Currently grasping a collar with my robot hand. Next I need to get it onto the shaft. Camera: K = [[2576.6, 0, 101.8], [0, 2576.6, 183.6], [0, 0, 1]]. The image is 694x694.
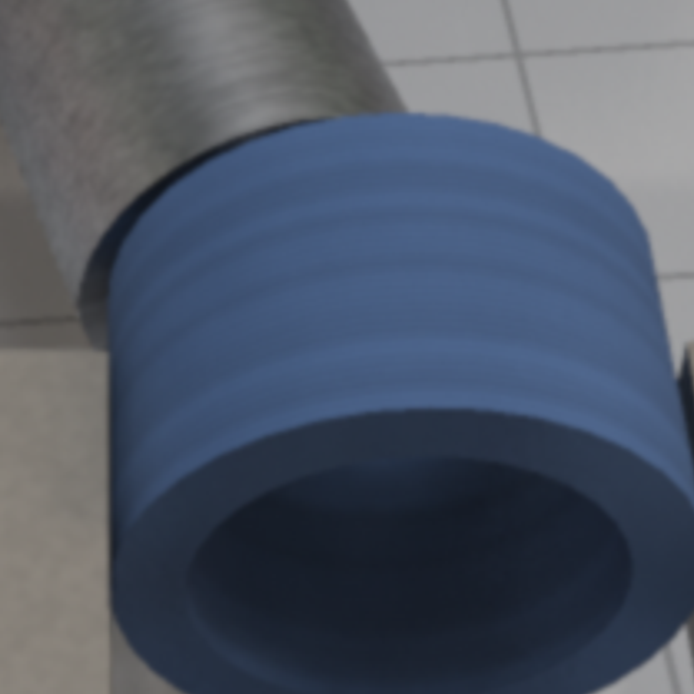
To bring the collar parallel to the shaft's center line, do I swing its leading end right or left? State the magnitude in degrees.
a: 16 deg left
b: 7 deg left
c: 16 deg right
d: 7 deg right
a

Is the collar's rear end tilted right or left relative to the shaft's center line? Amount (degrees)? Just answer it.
Left, 16 deg

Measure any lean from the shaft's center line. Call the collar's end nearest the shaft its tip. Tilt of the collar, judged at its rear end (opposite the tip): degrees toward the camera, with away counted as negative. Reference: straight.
7°
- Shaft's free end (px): (264,256)
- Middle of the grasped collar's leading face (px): (379,295)
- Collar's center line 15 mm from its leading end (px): (405,561)
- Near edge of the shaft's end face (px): (208,148)
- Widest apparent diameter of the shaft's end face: 389 px
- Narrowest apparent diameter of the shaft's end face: 228 px
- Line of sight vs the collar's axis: 51 deg
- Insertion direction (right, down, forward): [-0.30, -0.72, 0.63]
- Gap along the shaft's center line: 3.9 mm
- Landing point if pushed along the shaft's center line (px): (348,234)
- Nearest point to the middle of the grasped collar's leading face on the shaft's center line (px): (292,318)
